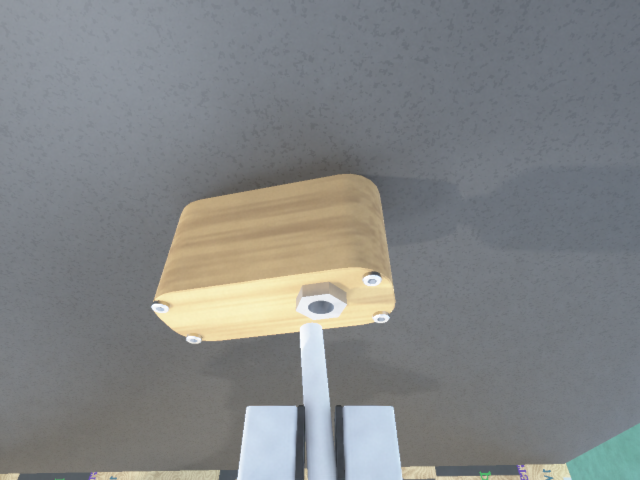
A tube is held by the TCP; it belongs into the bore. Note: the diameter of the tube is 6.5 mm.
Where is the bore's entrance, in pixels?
[321, 307]
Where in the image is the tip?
[310, 329]
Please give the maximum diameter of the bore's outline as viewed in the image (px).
26 px
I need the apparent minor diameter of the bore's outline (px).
13 px
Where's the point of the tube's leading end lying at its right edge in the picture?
[322, 328]
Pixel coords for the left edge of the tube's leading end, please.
[299, 330]
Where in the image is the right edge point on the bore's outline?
[334, 307]
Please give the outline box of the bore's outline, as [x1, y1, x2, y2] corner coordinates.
[307, 300, 334, 314]
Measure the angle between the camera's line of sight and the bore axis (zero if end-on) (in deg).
59.4°
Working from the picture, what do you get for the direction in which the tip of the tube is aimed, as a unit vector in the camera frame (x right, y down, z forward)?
[-0.08, -0.68, 0.73]
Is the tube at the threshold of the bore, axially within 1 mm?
no
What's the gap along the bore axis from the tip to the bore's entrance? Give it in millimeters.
7 mm
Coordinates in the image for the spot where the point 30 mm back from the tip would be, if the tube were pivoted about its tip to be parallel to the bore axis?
[309, 443]
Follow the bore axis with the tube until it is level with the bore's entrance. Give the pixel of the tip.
[311, 307]
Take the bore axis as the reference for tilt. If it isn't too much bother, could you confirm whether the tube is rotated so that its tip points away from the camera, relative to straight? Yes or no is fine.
Yes
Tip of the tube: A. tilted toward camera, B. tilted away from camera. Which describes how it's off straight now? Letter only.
B
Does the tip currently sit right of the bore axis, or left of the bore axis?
left
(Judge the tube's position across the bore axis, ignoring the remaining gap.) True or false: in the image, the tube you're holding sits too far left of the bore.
True
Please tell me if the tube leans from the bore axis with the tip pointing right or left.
left
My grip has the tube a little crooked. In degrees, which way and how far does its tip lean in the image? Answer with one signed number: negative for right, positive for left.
4.7°
